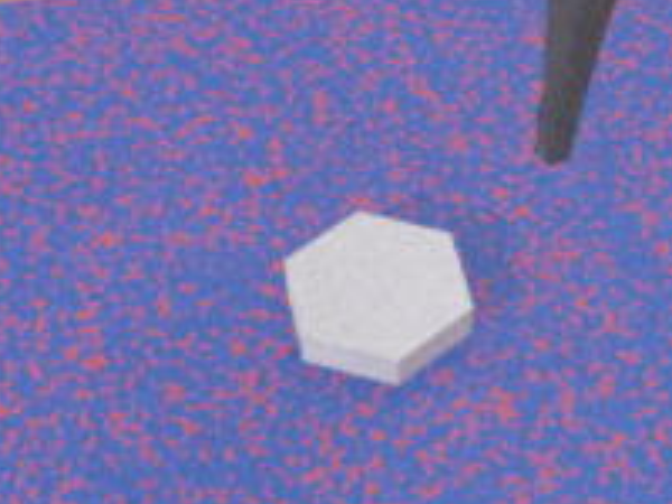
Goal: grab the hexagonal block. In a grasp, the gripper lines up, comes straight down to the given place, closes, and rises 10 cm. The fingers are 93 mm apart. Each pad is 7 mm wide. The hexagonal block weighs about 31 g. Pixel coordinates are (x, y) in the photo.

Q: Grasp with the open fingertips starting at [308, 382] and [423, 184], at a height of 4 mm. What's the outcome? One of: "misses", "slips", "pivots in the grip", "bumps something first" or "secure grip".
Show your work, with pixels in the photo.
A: Way in: clear.
The fingers overlap it by 9 mm from their tips.
Width at the pads: 55 mm
Once gripped, the pads press on it head-on.
Weight: about 31 g
Center of mass: [377, 296], 6 mm horizontally from the middle of where it's gripped
The pads can hold that.
Answer: secure grip
